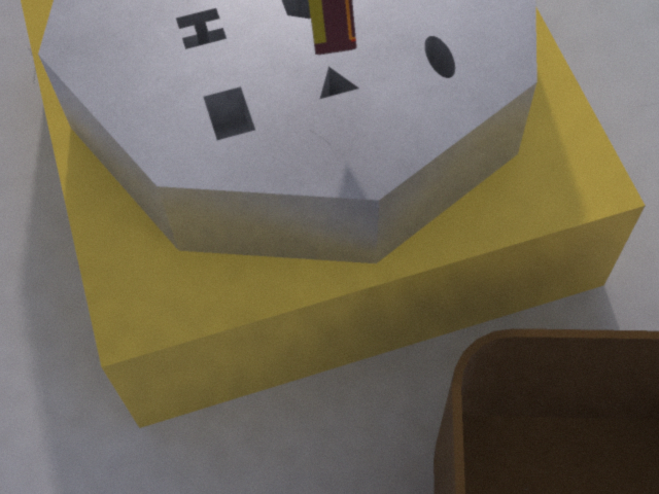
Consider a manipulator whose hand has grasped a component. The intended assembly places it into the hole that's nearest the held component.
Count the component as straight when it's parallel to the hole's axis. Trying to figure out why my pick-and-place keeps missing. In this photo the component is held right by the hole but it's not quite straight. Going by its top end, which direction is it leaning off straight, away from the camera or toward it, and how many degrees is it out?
Away from the camera, 20°

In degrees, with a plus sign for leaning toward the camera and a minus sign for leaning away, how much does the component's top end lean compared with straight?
-20°

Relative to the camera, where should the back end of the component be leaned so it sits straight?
Toward the camera

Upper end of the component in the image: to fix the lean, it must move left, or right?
right

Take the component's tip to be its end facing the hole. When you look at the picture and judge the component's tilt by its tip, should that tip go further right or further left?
The tip should go further left.

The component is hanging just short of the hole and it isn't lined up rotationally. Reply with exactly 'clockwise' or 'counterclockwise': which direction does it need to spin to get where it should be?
counterclockwise

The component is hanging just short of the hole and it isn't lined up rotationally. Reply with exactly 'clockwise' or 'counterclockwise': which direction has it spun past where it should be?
clockwise

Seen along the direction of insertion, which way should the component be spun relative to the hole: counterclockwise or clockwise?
It should be spun counterclockwise.
